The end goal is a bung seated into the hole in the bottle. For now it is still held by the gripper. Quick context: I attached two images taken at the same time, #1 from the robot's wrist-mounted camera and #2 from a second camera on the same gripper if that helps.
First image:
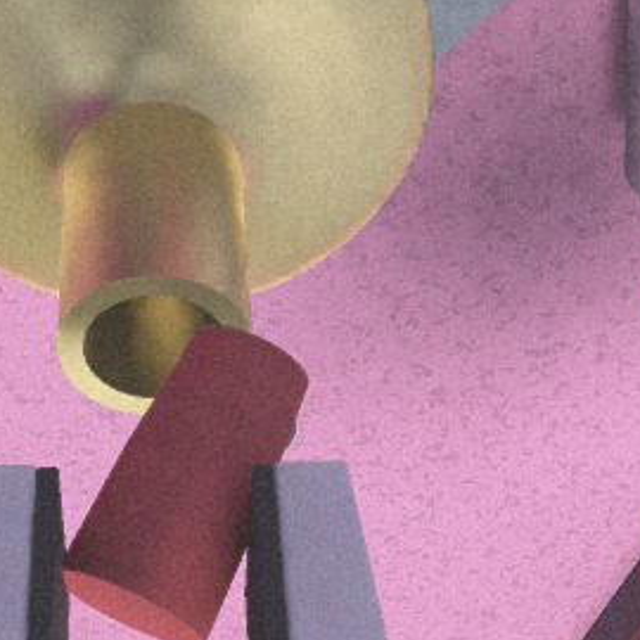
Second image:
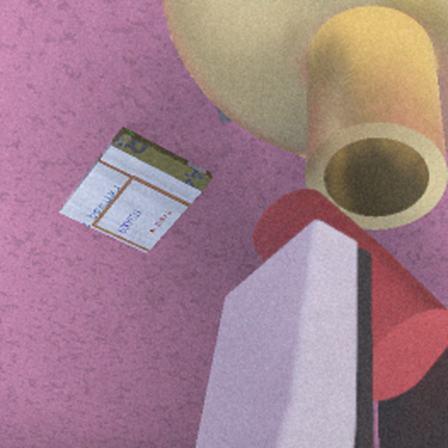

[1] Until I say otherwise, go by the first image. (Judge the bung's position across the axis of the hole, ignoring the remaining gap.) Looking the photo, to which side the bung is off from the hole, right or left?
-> Right

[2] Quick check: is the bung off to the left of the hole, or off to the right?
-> It's off to the right.

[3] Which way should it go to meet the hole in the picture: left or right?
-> Left

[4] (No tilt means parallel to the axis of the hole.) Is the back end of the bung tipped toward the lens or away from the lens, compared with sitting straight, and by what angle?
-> Away from the lens, 21°

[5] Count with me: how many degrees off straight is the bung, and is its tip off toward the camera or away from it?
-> 21 degrees, toward the camera.

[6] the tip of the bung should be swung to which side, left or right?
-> left

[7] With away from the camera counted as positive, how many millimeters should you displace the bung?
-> 7.4 mm

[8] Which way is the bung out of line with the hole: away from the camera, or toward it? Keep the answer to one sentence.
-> It is out of line toward the camera.
